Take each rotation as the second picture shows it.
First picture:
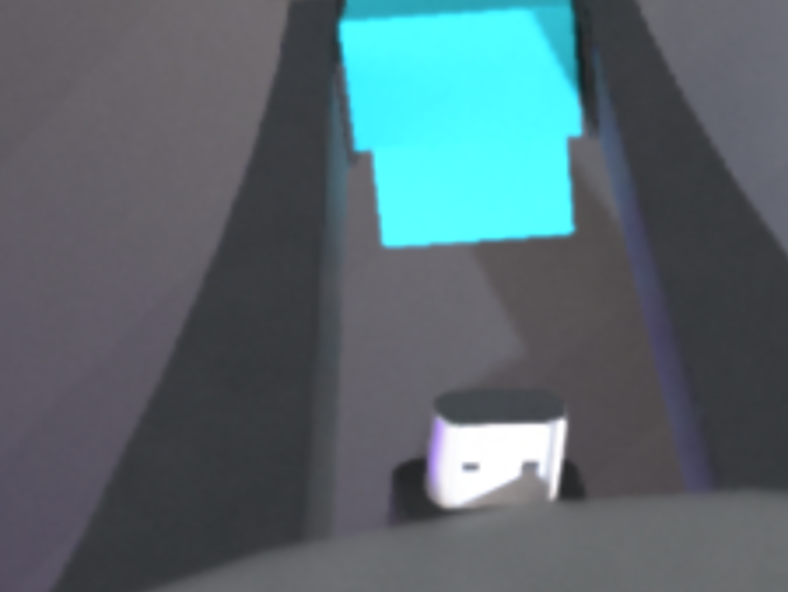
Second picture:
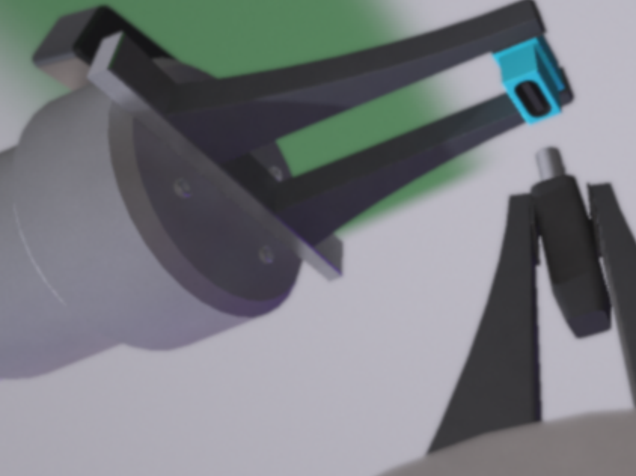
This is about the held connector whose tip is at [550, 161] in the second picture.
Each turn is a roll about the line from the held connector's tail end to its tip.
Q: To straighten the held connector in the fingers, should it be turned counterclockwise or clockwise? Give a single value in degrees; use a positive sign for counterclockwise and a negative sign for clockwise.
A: -7
